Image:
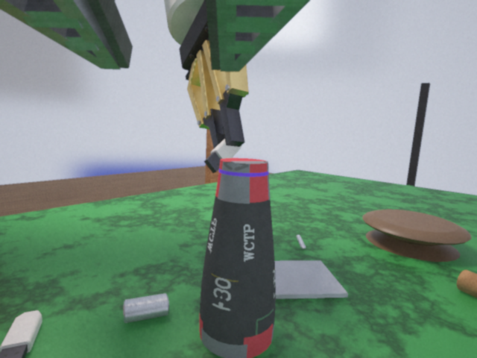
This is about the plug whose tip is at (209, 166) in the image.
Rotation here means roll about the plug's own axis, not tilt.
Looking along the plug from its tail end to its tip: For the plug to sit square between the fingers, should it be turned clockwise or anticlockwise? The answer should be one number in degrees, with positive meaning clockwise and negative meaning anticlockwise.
+10

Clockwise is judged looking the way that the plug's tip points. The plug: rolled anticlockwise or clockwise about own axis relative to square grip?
Anticlockwise

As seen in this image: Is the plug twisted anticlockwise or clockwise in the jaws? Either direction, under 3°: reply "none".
Clockwise
